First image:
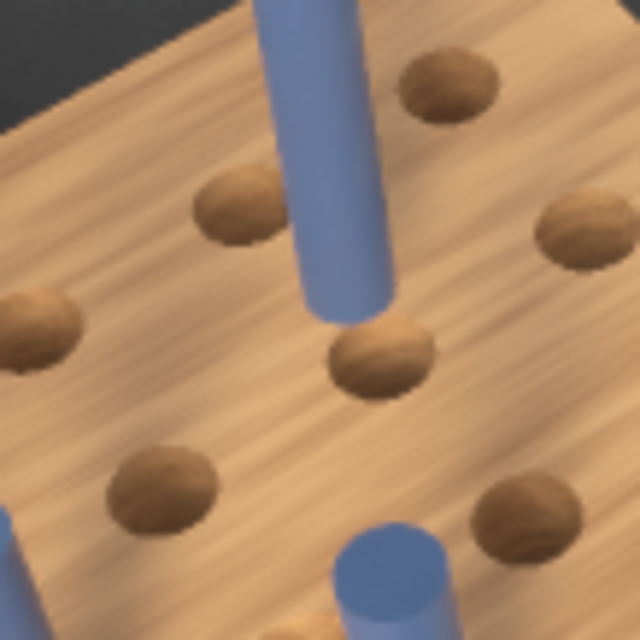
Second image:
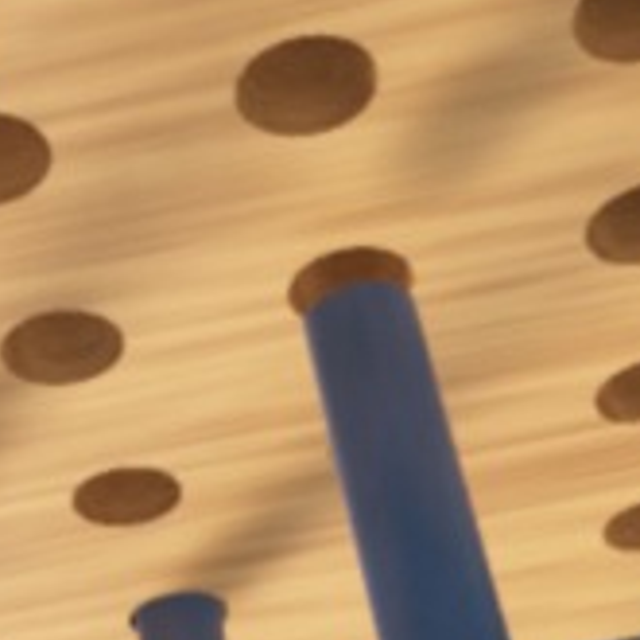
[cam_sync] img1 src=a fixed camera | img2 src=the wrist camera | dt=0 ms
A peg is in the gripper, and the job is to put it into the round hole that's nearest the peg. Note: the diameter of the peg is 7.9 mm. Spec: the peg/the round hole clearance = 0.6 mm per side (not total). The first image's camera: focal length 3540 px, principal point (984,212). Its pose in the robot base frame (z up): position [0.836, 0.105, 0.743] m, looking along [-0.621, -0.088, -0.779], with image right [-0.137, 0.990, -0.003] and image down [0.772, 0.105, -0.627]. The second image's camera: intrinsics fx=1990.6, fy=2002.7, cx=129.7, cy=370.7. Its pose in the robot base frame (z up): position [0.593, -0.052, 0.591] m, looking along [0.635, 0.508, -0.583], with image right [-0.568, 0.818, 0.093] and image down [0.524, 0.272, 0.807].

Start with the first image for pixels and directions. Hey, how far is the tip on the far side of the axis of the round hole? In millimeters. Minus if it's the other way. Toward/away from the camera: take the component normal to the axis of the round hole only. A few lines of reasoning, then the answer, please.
The first image: tip at (349,288), round hole at (381,357)
The second image: tip at (359,318), round hole at (350,287)
Let g be the gap along the axis, d the offset away from the first image's camera, and s the offset to the right in the first image
s ≈ -1.3 mm
In the first image it looks 6.1 mm out along the axis: 0.61 g + 0.79 d = 6.1
In the second image it looks 2.1 mm out along the axis: 0.8 g - 0.56 d + 0.23 s = 2.1
Solving: g = 5.5 mm, d = 3.5 mm
Answer: 3.5
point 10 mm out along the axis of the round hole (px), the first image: (364,283)
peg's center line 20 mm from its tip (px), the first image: (325,128)
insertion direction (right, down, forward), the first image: [0.00, 0.63, 0.78]
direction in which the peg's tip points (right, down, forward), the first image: [-0.04, 0.64, 0.77]
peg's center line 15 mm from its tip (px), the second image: (408,506)
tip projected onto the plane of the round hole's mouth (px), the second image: (346,255)
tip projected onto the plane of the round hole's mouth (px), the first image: (359,328)
